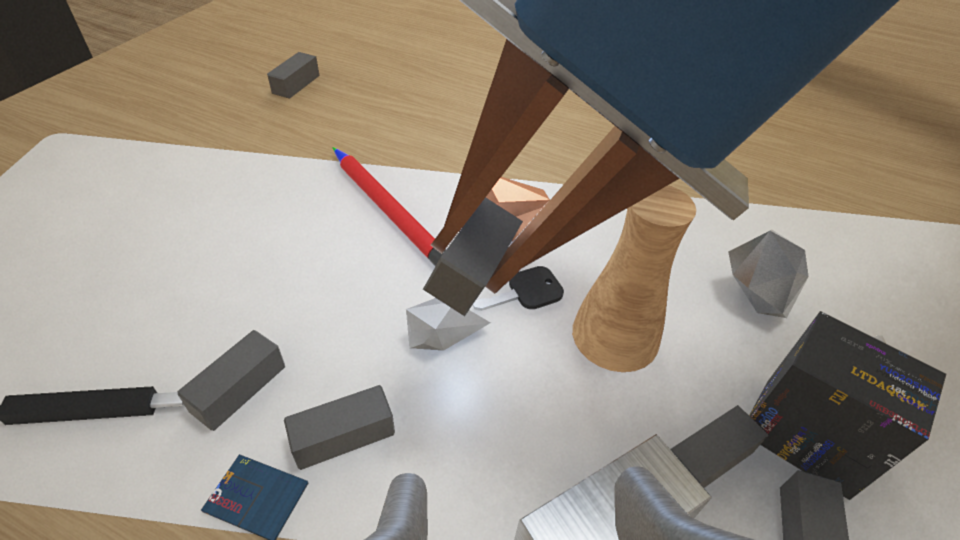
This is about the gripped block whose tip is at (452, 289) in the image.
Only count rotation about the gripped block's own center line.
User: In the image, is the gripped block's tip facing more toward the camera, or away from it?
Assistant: Toward

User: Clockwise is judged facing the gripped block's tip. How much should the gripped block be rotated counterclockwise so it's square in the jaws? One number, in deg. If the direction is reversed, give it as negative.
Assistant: -6

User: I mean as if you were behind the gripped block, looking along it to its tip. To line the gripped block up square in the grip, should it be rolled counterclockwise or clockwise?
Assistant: Counterclockwise
